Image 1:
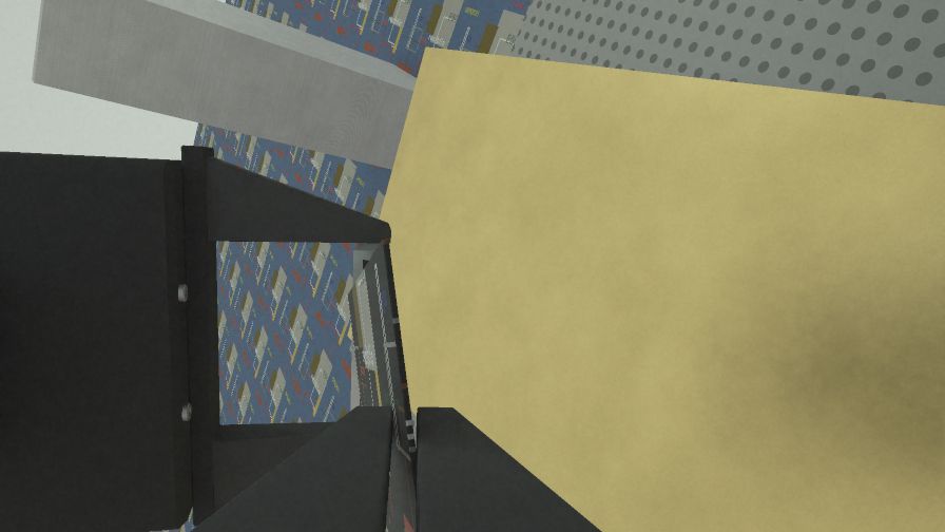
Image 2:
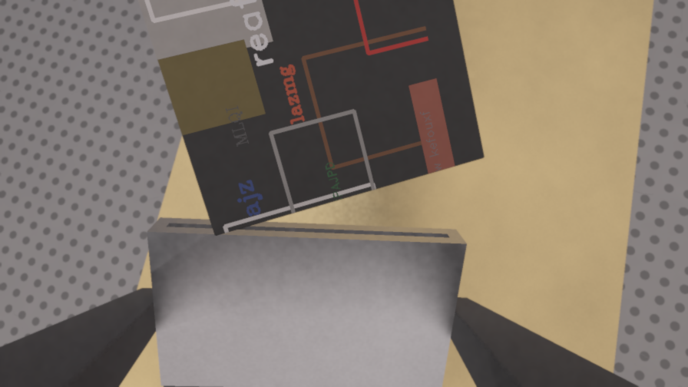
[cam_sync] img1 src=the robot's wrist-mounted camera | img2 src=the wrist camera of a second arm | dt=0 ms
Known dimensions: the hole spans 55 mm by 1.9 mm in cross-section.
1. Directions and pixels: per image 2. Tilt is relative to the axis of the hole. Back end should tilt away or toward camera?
toward

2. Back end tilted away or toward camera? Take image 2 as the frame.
away

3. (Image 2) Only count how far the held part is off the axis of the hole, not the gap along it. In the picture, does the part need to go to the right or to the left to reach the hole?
It needs to go to the left.

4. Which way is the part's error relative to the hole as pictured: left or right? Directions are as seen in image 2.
Right

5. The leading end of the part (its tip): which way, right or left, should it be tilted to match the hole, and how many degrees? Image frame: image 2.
Left, 18°

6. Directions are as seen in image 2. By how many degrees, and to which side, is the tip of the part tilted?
18° to the right

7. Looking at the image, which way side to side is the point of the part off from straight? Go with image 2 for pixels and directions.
Right
